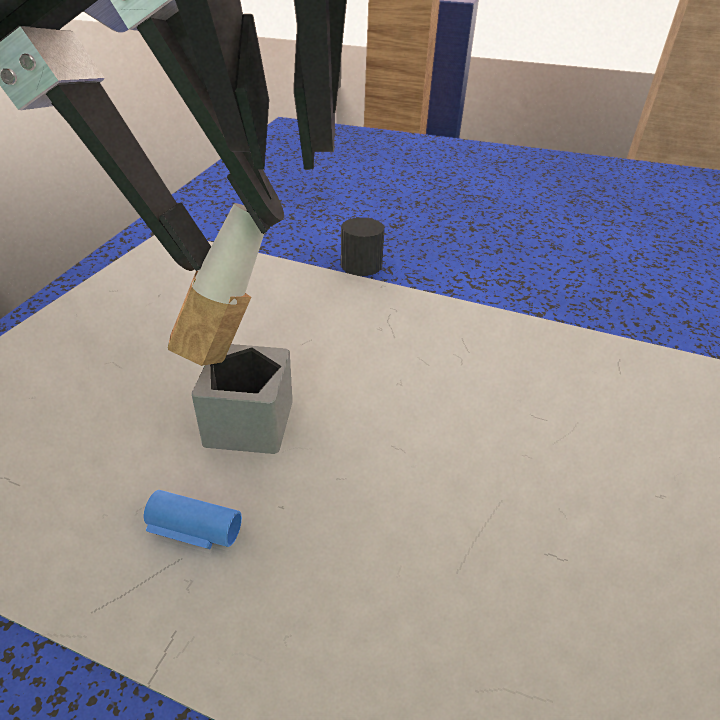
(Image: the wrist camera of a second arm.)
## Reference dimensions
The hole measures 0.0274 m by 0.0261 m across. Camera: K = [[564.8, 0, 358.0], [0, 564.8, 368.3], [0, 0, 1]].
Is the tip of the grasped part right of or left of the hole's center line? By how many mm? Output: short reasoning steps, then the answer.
Tip at [193, 352], hole at [242, 370]
Gap along the axis ≈ 8.3 mm
Pushed straight in, it lands at [196, 368]
Its miss has a component of 45.6 px left
Scale that way ≈ 2.56 px/mm
Offset = 45.6 / 2.56 = 17.8 mm
Answer: Left, 17.8 mm

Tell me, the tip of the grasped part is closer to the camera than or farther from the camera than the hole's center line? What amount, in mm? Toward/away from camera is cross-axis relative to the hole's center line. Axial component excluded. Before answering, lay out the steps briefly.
Tip at [193, 352], hole at [242, 370]
Gap along the axis ≈ 8.3 mm
Pushed straight in, it lands at [196, 368]
Its miss has a component of 9.1 px farther from the camera
Scale that way ≈ 1.56 px/mm
Offset = 9.1 / 1.56 = 5.8 mm
Answer: Farther, 5.8 mm

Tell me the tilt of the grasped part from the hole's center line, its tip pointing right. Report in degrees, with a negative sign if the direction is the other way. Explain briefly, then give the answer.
Tip at [193, 352]
50 mm back along its center line: [241, 234]
If it were straight, that would be at [170, 235]
The difference has a component of 71.6 px right
At about 2.9 px/mm, that's 71.6 / 2.9 = 24.7 mm
Its back end leans asin(24.7 / 50) = 30° that way, so its tip points left
Answer: -30

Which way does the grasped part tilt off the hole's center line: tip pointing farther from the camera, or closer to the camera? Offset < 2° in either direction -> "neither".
Closer

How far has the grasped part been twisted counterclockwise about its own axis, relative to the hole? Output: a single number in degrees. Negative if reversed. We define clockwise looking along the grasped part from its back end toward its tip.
-4

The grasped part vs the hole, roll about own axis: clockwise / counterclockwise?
Clockwise

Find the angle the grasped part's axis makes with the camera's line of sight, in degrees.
70°

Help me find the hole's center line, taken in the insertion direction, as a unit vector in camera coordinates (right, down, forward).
[-0.03, 0.77, 0.64]
